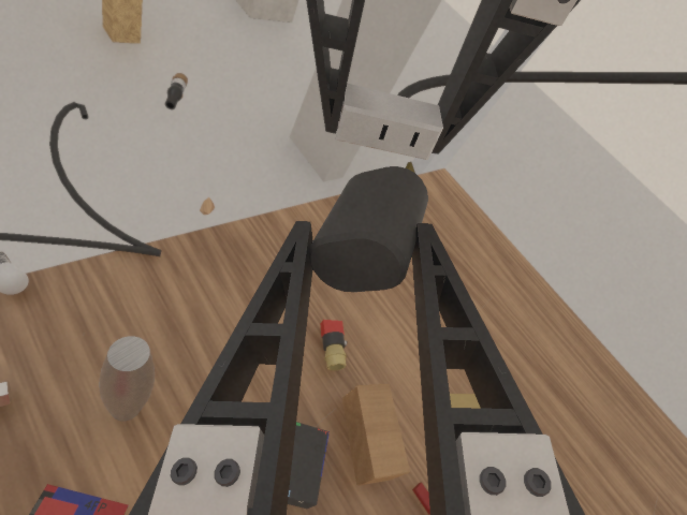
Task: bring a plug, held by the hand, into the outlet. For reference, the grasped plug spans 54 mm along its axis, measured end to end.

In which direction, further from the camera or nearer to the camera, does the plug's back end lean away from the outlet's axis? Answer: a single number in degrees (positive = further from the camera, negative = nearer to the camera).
-11
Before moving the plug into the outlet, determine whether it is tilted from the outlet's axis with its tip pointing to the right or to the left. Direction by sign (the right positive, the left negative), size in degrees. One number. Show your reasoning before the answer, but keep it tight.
Tip at (396, 172)
50 mm back along its center line: (357, 258)
If it were straight, that would be at (402, 281)
The difference has a component of 41.9 px to the left
At about 3.42 px/mm, that's 41.9 / 3.42 = 12.3 mm
Its back end leans asin(12.3 / 50) = 14° that way, so its tip points to the right
=> +14
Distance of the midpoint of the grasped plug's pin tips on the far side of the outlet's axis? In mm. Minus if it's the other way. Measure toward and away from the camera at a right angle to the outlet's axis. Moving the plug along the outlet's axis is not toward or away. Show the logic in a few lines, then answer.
Tip at (396, 172), outlet at (399, 136)
Gap along the axis ≈ 16.2 mm
Pushed straight in, it lands at (394, 145)
Its miss has a component of 9.4 px further from the camera
Scale that way ≈ 2.13 px/mm
Offset = 9.4 / 2.13 = 4.4 mm
=> +4.4
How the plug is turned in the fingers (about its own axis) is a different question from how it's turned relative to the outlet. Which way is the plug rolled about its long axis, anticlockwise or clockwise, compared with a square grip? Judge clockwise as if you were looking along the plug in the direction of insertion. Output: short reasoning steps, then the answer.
Across its tip, its midline runs from (379, 176) to (414, 168)
Square in the fingers, that would run from (377, 169) to (415, 175)
So it's rolled about 23° anticlockwise
=> Anticlockwise
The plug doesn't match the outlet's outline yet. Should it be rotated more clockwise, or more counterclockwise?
It should be rotated more clockwise.
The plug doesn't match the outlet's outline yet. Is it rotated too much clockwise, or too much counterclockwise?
It's rotated too much counterclockwise.
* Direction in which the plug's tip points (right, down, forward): [0.29, -0.64, 0.71]
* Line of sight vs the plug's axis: 32°
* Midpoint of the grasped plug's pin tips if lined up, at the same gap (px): (400, 162)
